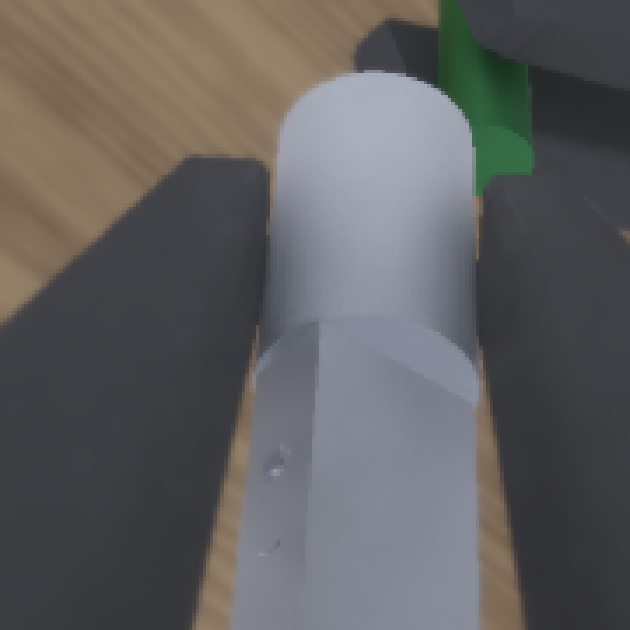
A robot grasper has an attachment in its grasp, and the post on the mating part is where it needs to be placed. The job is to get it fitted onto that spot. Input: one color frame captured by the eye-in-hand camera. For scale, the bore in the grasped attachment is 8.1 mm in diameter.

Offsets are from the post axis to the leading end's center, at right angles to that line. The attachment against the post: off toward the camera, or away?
toward the camera
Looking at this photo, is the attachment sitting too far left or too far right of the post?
It's sitting too far left.
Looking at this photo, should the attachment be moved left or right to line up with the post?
It should be moved right.
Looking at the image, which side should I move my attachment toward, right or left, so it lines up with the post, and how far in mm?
Right, 8.5 mm
